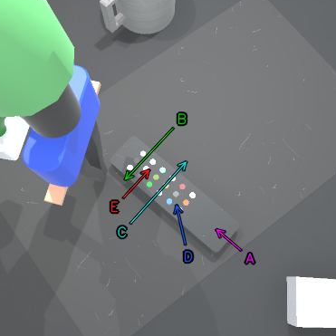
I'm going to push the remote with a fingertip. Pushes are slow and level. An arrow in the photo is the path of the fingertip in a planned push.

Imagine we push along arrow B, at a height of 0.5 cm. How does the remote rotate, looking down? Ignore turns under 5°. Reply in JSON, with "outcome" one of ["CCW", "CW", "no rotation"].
{"outcome": "CCW"}
